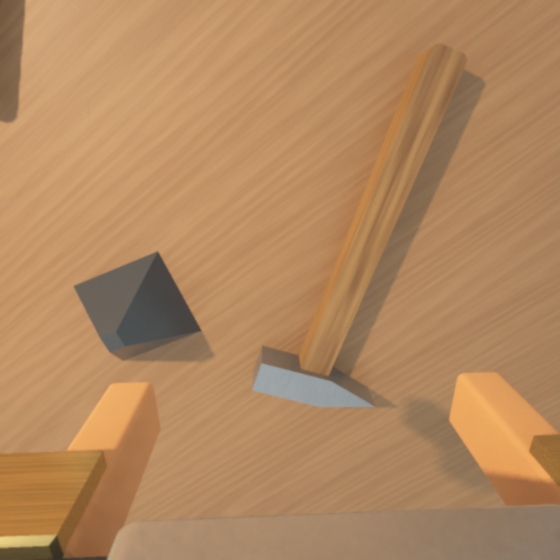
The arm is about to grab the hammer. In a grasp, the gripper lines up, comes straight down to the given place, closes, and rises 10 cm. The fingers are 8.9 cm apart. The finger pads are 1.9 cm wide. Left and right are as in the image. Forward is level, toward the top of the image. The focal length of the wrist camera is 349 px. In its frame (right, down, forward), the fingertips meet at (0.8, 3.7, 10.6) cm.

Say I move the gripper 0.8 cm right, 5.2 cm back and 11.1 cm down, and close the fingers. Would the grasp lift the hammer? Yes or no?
Yes
